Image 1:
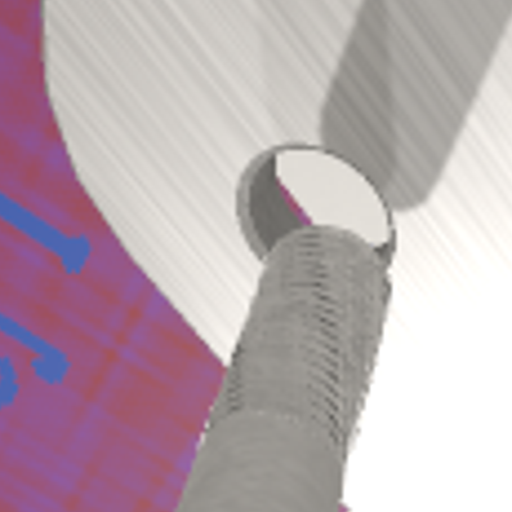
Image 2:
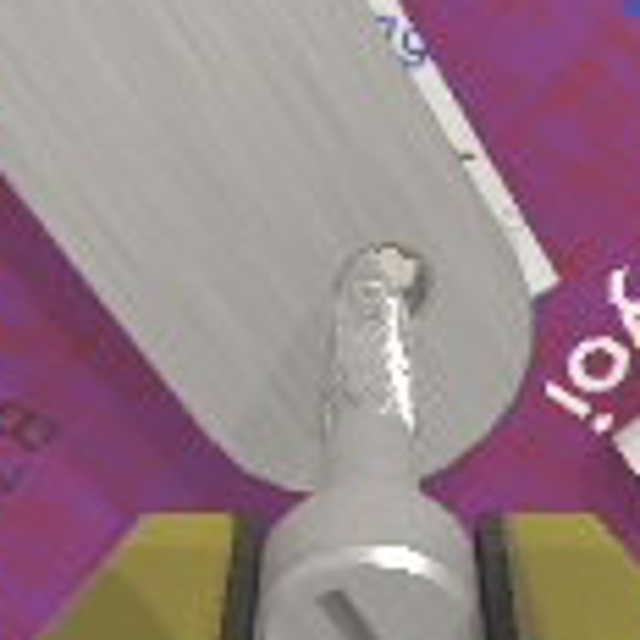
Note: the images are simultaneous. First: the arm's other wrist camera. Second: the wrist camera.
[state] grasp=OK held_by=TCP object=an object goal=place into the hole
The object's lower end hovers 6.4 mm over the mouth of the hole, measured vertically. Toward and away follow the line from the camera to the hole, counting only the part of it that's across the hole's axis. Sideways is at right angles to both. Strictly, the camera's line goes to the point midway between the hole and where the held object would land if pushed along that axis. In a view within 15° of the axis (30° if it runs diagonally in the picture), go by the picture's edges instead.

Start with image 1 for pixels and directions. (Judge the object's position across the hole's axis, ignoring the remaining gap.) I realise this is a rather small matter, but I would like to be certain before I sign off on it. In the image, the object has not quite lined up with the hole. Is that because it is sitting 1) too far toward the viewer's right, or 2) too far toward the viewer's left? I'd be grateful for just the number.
1
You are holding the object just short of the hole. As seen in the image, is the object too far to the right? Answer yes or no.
Yes
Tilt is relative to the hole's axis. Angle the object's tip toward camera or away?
toward
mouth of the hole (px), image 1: [315, 222]
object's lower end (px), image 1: [329, 281]
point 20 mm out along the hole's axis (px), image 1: [208, 374]
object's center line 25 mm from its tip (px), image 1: [265, 491]
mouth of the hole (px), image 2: [384, 291]
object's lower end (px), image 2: [368, 314]
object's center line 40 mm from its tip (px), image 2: [368, 578]
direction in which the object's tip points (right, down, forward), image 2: [0.00, -0.43, 0.90]
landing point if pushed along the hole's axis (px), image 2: [357, 286]
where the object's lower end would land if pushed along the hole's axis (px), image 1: [359, 236]
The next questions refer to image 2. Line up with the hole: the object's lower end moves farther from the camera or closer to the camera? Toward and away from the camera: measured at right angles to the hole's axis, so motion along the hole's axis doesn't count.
farther
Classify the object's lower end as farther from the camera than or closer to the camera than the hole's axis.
closer
